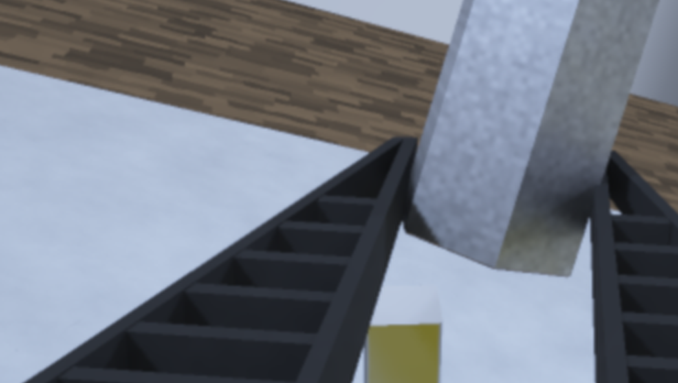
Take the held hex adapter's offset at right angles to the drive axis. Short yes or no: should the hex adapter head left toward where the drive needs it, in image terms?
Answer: Yes
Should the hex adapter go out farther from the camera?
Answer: Yes
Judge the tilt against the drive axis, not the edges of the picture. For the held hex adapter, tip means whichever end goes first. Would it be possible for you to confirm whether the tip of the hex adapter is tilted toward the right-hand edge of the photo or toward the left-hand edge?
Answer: It is tilted toward the left-hand edge.
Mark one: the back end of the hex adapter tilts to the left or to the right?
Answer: right
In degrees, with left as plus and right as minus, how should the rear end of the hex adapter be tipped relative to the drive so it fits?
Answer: +15.2°
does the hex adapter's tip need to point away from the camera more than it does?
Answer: yes
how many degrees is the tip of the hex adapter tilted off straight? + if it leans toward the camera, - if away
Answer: +13.3°
